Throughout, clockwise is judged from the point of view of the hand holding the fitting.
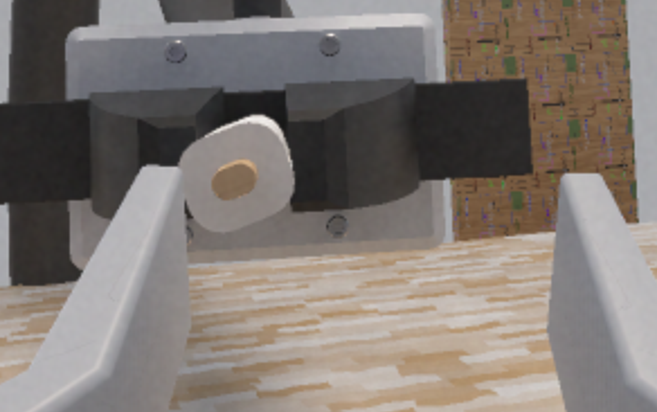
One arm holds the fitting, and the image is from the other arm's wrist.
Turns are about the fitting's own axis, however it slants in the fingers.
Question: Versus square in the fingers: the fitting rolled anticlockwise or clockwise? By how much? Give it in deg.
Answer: Clockwise, 19°
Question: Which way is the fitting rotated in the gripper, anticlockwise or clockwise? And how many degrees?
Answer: Clockwise, 19°
